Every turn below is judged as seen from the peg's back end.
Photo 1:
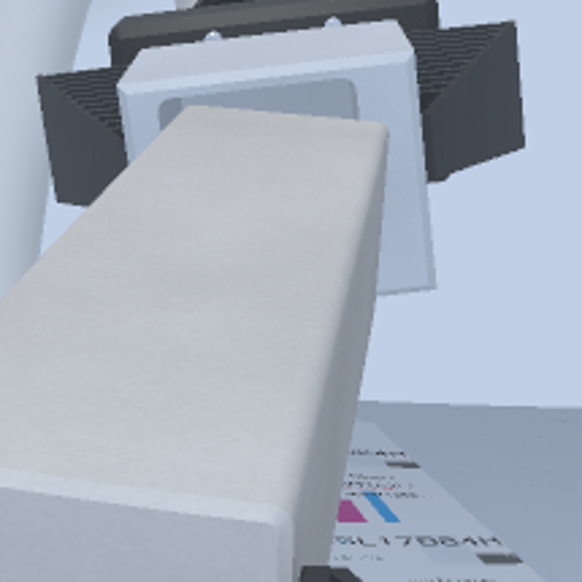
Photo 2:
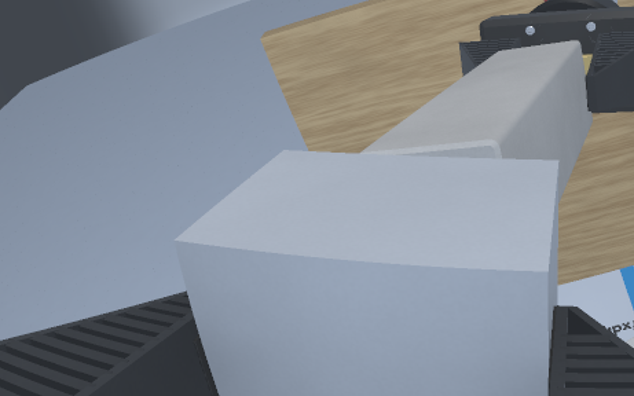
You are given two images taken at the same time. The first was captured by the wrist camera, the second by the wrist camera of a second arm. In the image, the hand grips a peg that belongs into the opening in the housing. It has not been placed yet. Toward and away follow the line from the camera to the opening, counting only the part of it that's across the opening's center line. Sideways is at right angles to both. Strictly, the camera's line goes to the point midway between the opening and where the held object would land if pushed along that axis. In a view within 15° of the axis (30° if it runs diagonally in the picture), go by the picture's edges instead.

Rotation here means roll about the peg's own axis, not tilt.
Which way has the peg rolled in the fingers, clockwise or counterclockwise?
clockwise

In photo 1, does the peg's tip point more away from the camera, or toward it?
away
